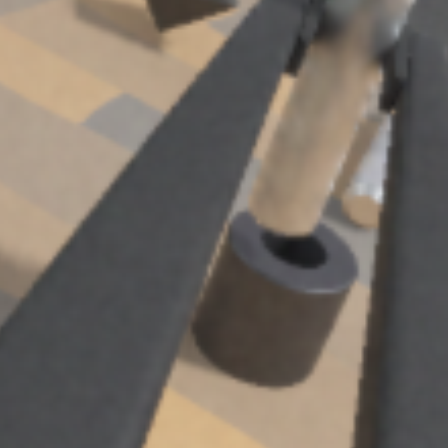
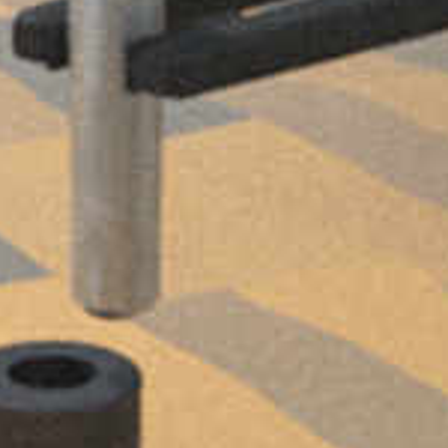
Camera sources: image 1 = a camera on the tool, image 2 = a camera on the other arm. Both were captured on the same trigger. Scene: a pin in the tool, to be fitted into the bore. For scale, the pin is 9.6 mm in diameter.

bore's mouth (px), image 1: [294, 246]
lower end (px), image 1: [278, 222]
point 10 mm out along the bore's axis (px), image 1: [318, 189]
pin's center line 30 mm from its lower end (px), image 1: [359, 24]
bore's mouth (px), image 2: [52, 372]
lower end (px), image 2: [115, 310]
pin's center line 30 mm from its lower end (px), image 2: [116, 32]
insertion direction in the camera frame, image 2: [-0.03, 0.88, 0.48]
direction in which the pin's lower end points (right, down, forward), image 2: [-0.03, 0.88, 0.48]
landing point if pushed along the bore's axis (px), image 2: [115, 366]
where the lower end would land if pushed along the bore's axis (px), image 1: [262, 259]
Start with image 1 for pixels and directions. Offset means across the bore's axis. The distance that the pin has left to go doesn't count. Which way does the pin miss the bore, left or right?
left
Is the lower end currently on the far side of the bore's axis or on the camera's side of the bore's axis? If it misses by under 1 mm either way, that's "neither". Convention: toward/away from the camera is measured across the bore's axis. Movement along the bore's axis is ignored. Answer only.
camera's side
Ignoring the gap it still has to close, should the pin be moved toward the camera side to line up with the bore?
No
